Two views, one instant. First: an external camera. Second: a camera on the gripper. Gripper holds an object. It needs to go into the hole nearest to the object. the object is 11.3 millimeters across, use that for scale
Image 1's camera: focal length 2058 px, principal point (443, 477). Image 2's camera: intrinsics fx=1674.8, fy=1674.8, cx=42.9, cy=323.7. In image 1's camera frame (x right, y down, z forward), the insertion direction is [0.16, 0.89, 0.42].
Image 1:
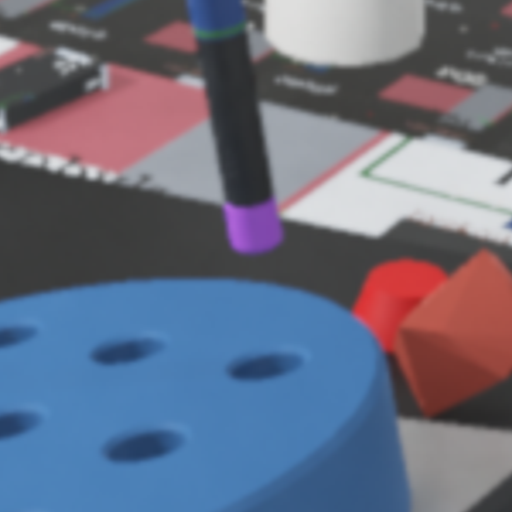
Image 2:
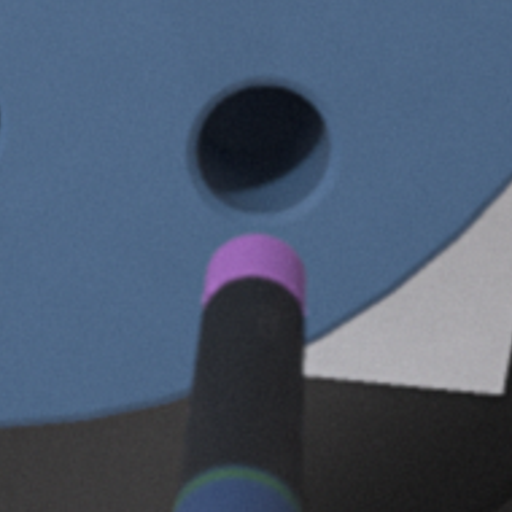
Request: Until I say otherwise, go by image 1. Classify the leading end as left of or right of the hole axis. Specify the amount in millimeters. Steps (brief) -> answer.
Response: Leading end at (257, 243), hole at (267, 362)
Gap along the axis ≈ 30.5 mm
Pushed straight in, it lands at (284, 369)
Its miss has a component of 15.3 px right
Scale that way ≈ 4.35 px/mm
Offset = 15.3 / 4.35 = 3.5 mm
Answer: Right, 3.5 mm
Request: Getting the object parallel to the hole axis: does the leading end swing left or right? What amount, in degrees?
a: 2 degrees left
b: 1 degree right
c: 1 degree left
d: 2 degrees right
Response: d
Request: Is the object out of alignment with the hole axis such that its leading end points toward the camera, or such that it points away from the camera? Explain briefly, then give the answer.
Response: If it were straight, the object would be seen about 72° from end-on
It's seen about 64° from end-on
Its tail end leans 72 - 64 = 8° toward the camera, so its leading end points away from the camera
Answer: Away
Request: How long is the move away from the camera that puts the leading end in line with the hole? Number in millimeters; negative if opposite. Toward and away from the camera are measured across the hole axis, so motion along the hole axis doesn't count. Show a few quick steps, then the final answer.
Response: Image 1: leading end at (257, 243), hole at (267, 362)
Image 2: leading end at (256, 276), hole at (263, 152)
Let g be the gap along the axis, d the offset away from image 1's camera, and s the offset to the right in image 1
s ≈ 3.5 mm
In image 1 it looks 26.3 mm out along the axis: 0.93 g + 0.36 d = 26.3
In image 2 it looks -4.7 mm across the axis (right is positive): 0.94 d + 0.33 s = -4.7
Solving: g = 30.7 mm, d = -6.2 mm
Answer: 6.2
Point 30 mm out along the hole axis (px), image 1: (241, 240)
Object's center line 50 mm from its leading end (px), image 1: (220, 30)
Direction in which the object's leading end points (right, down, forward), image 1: [0.11, 0.83, 0.55]
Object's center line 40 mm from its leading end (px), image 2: (242, 459)
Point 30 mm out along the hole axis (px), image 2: (283, 220)
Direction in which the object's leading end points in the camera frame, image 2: [0.15, -0.45, 0.88]
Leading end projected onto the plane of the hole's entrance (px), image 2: (240, 201)
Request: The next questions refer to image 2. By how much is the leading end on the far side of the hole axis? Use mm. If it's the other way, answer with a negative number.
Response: 5.5
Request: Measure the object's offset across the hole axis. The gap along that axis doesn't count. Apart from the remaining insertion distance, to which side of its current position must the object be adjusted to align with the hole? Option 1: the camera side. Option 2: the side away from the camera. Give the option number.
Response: 1
